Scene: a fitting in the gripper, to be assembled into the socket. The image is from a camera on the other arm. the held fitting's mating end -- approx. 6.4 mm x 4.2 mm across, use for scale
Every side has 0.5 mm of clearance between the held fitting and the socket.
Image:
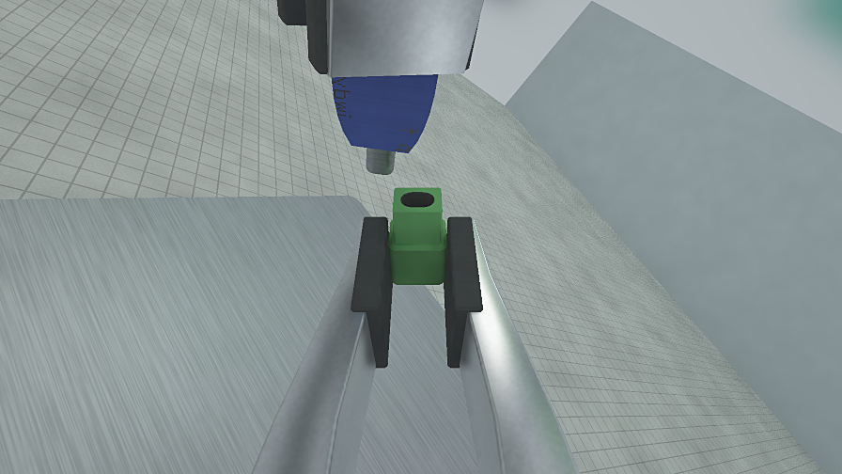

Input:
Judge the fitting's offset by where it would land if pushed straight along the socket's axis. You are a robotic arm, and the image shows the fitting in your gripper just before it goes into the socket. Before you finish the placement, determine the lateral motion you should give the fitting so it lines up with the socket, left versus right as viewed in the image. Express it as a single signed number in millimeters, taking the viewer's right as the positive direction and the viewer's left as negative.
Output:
+8.2 mm
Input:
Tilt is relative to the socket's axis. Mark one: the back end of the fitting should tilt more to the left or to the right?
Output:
left
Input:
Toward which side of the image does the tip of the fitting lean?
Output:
Left
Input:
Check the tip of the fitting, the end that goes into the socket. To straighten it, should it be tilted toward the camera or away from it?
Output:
Toward the camera
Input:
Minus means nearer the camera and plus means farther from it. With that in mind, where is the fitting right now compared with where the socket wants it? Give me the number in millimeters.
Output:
+8.4 mm
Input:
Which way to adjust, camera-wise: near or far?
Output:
Near.
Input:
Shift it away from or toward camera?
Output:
Toward
